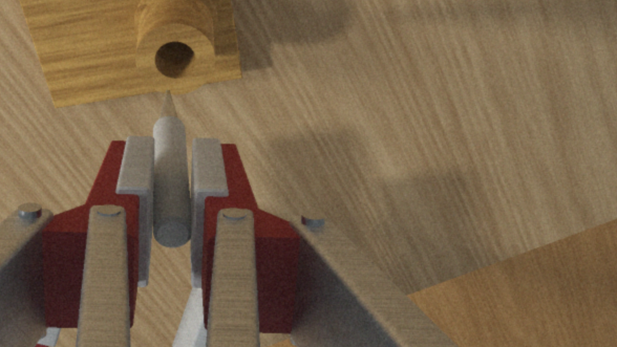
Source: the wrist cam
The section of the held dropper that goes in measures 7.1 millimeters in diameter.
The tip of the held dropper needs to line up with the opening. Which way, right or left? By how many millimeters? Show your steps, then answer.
Leading end at x=167, y=91, opening at x=175, y=60
Gap along the axis ≈ 18.0 mm
Pushed straight in, it lands at x=169, y=65
Its miss has a component of 6.1 px left
Scale that way ≈ 2.95 px/mm
Offset = 6.1 / 2.95 = 2.1 mm
Answer: 2.1 mm right
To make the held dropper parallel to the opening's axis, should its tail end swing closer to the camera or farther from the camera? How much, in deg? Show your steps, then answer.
If it were straight, the held dropper would be seen about 30° from end-on
It's seen about 25° from end-on
Its tail end leans 30 - 25 = 5° closer to the camera, so its leading end points farther from the camera
Answer: 5° farther
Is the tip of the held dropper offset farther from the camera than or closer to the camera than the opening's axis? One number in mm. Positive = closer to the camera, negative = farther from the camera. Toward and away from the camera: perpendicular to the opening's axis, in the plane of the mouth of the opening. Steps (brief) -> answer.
Leading end at x=167, y=91, opening at x=175, y=60
Gap along the axis ≈ 18.0 mm
Pushed straight in, it lands at x=169, y=65
Its miss has a component of 5.2 px farther from the camera
Scale that way ≈ 2.63 px/mm
Offset = 5.2 / 2.63 = 2.0 mm
Answer: -2.0
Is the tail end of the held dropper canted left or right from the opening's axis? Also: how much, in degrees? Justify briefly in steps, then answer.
Leading end at x=167, y=91
50 mm back along its center line: x=170, y=172
If it were straight, that would be at x=164, y=185
The difference has a component of 6.3 px right
At about 3.74 px/mm, that's 6.3 / 3.74 = 1.7 mm
Its tail end leans asin(1.7 / 50) = 2° that way, so its leading end points left
Answer: 2° right
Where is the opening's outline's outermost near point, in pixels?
x=175, y=41
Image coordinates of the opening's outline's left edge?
x=154, y=59
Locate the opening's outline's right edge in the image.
x=195, y=60
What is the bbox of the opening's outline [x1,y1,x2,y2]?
[154, 41, 195, 78]
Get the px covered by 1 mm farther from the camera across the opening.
2.6
